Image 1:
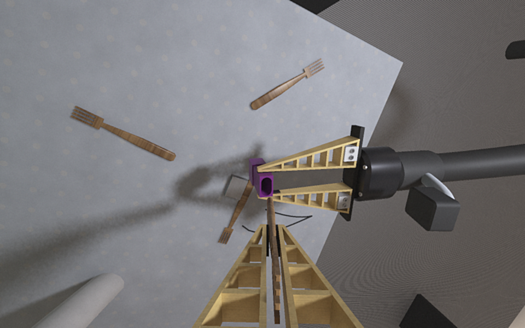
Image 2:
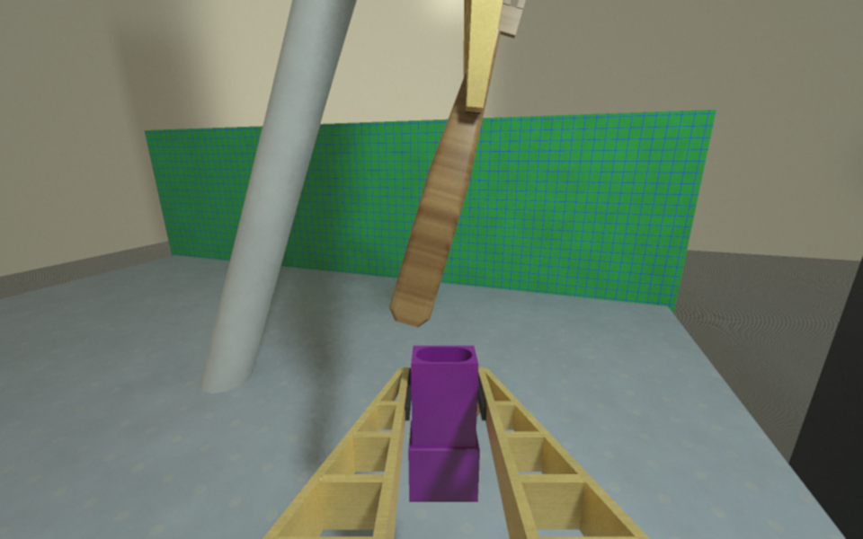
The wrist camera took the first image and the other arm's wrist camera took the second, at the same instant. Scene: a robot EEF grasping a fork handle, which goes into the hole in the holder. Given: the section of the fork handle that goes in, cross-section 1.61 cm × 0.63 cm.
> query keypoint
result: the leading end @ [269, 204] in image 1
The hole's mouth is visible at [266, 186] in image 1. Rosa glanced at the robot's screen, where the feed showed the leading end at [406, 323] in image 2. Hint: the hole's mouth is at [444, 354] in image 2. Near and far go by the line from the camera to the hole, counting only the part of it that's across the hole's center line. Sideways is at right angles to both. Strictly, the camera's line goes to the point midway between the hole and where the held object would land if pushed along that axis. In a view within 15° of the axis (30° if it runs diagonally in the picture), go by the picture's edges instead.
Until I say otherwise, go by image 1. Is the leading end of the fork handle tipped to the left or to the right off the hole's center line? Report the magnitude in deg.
5° right

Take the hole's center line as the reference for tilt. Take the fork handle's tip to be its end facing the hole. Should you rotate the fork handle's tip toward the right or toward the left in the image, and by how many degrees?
Toward the left, 5°

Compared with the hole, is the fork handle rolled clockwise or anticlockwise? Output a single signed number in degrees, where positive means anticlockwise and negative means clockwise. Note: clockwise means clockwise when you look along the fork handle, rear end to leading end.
-2

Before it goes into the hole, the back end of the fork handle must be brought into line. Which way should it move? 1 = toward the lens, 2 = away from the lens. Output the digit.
2

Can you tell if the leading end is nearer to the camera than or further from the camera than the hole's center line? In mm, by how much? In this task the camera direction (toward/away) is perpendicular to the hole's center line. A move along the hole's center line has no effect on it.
13 mm further
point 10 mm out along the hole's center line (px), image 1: [268, 190]
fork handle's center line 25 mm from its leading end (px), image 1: [270, 210]
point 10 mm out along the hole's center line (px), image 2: [444, 330]
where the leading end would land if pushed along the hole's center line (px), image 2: [407, 354]
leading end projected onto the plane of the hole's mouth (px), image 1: [266, 198]
